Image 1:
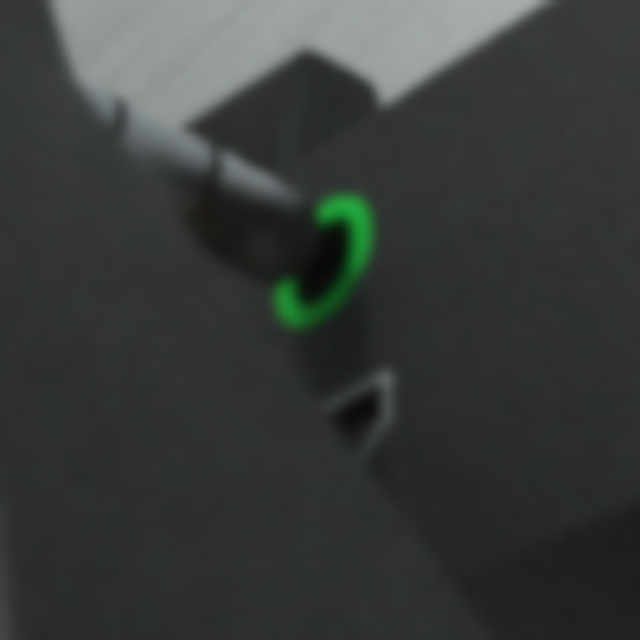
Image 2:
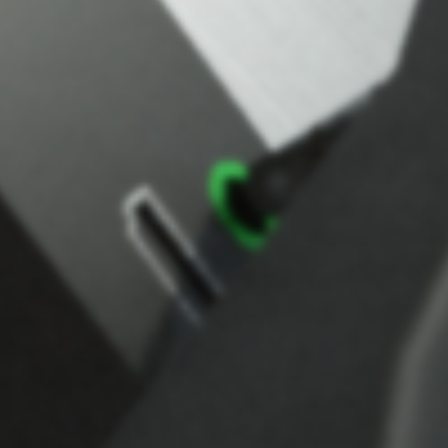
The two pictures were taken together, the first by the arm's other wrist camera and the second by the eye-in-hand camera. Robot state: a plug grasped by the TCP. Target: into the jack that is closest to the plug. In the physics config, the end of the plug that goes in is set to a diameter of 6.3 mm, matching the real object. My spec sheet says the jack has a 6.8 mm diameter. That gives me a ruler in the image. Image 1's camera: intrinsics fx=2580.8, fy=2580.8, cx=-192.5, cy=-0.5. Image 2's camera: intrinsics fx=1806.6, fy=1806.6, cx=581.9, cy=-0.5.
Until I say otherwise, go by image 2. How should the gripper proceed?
It's lined up and straight, so slide it straight in.
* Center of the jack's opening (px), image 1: [323, 261]
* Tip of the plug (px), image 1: [300, 249]
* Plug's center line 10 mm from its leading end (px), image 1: [179, 185]
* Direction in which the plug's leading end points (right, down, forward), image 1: [0.84, 0.45, 0.30]
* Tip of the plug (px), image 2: [259, 196]
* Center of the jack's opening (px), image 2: [245, 205]
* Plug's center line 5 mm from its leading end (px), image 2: [298, 172]
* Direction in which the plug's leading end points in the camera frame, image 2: [-0.80, 0.51, 0.33]
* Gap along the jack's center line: 2 mm
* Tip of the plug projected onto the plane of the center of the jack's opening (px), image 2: [245, 206]
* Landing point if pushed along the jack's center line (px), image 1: [323, 261]
